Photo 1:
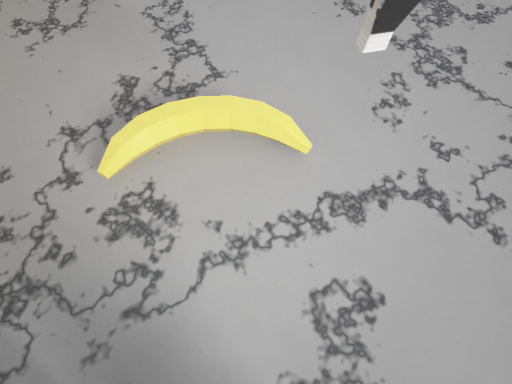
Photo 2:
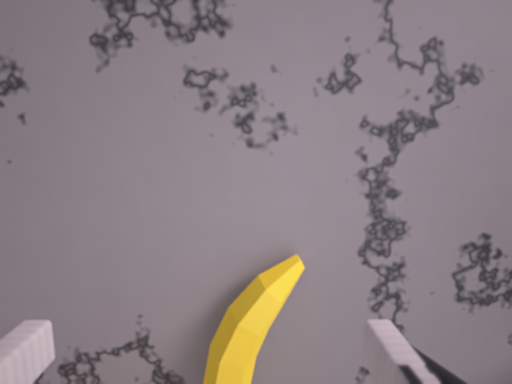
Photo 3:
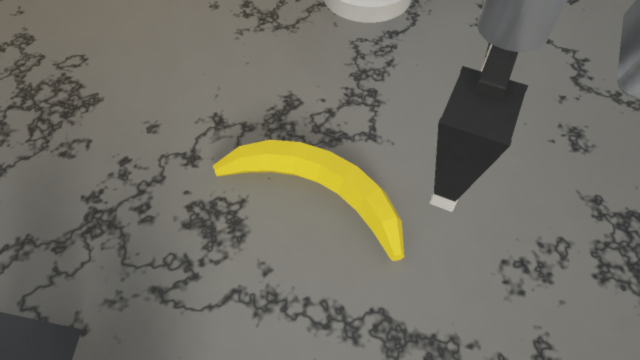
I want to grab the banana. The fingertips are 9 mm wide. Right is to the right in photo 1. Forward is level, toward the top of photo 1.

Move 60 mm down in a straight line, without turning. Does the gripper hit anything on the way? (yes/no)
no
